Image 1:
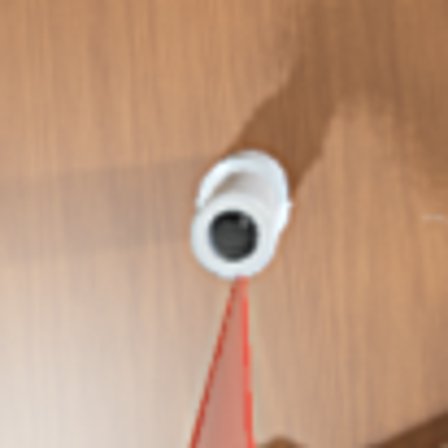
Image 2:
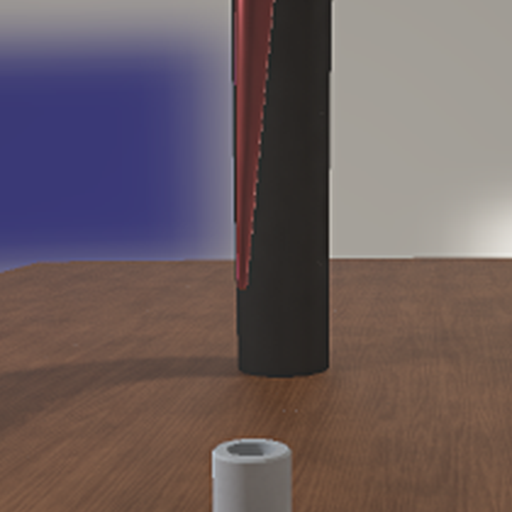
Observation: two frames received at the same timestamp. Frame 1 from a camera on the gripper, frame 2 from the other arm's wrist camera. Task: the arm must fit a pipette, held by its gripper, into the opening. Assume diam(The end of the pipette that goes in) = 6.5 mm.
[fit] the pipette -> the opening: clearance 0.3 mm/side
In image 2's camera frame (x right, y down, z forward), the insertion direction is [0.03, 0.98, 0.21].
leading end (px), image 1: x=240, y=279
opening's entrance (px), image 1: x=232, y=235
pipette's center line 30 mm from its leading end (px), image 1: x=227, y=395
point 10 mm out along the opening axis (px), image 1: x=230, y=244
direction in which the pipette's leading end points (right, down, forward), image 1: [0.03, -0.07, 1.00]
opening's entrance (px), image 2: x=251, y=449
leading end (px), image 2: x=241, y=288
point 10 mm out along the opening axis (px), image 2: x=249, y=379
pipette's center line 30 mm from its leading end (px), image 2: x=251, y=69
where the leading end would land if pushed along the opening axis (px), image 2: x=245, y=443
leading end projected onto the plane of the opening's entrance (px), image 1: x=244, y=256
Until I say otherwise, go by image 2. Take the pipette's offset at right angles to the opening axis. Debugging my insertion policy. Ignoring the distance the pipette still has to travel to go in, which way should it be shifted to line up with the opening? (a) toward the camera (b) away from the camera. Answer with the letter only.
a
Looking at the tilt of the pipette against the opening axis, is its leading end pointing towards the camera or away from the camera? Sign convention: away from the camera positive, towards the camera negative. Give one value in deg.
-12
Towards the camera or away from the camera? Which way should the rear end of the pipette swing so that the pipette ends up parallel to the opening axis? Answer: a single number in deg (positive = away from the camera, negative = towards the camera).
-12
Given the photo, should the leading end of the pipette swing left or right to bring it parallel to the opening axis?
right
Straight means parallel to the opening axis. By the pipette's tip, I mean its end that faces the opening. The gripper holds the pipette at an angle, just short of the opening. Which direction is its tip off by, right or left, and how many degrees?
Left, 4 degrees
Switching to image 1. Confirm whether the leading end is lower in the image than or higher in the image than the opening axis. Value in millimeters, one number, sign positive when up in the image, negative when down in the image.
-3
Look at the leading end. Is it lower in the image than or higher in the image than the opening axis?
lower
